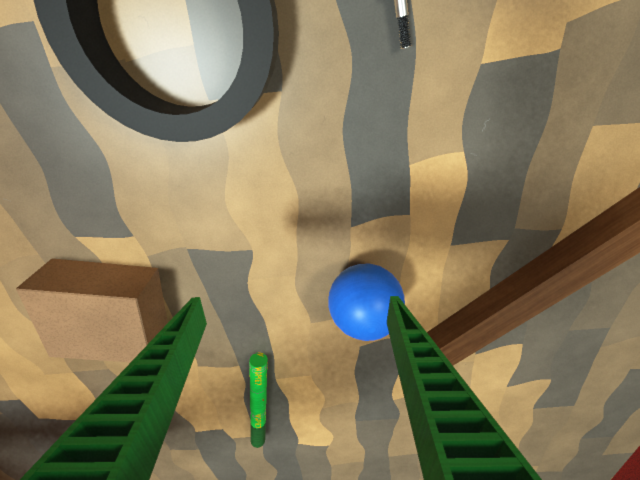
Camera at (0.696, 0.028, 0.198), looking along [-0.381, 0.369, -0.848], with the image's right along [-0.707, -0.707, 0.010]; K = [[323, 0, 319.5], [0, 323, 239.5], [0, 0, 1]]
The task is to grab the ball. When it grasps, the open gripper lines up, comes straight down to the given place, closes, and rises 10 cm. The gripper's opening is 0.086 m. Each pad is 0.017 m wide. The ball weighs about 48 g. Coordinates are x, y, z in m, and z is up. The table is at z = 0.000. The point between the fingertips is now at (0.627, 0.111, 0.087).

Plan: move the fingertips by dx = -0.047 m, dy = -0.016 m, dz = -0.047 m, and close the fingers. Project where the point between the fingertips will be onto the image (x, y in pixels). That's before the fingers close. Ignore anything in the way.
(372, 281)

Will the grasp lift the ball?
No
